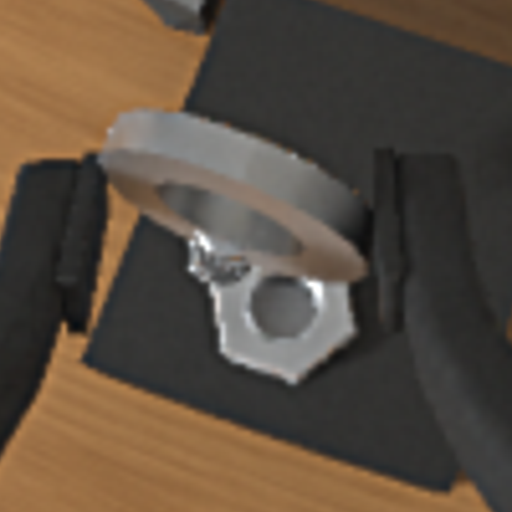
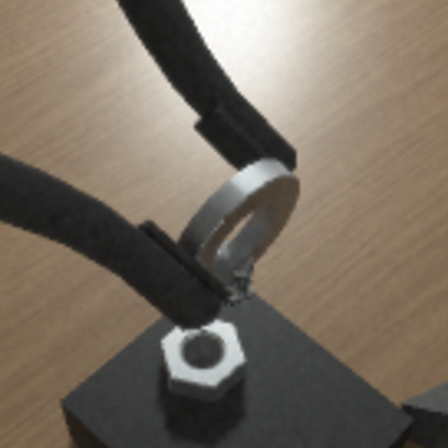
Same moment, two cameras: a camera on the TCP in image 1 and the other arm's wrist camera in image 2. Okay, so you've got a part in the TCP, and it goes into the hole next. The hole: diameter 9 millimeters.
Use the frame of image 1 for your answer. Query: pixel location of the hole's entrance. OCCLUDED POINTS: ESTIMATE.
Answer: (283, 304)
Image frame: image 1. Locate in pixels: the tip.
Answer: (221, 254)
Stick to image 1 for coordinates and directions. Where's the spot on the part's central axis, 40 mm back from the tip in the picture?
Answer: (249, 160)
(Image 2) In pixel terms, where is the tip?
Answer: (232, 291)
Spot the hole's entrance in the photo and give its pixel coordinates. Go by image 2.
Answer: (202, 350)
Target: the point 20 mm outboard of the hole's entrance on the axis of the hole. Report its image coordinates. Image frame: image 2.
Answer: (201, 300)
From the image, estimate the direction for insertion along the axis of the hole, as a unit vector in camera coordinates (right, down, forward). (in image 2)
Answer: [-0.02, 0.53, 0.85]
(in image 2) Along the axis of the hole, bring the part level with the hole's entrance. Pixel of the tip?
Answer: (231, 331)
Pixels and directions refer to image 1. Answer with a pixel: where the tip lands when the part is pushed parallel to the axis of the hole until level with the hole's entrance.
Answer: (228, 275)
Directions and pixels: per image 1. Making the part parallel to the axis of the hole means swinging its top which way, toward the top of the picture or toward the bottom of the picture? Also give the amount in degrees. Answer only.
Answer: Down, 4°
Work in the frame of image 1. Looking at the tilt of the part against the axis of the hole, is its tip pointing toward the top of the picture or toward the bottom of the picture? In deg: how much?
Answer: Down, 4°
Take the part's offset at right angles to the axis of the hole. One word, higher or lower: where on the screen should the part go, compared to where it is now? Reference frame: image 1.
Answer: lower
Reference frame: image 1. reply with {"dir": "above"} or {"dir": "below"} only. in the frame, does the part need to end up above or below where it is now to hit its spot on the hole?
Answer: {"dir": "below"}
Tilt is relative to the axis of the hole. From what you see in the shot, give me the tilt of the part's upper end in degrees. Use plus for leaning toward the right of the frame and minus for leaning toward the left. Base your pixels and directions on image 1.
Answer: 7°
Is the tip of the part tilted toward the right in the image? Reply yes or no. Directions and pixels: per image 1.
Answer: no
